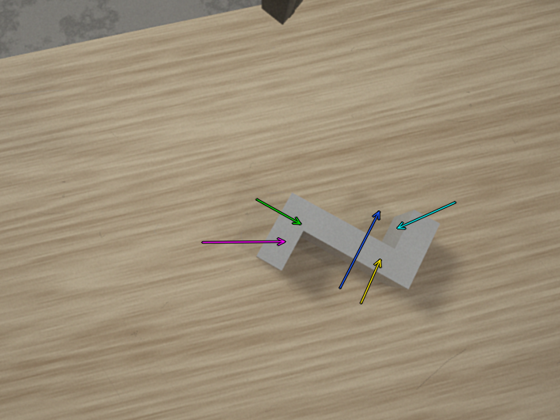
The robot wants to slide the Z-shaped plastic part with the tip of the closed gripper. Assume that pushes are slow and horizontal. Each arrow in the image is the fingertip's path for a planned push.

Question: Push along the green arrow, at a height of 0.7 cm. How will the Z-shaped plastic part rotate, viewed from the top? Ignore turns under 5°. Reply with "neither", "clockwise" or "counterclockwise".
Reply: neither
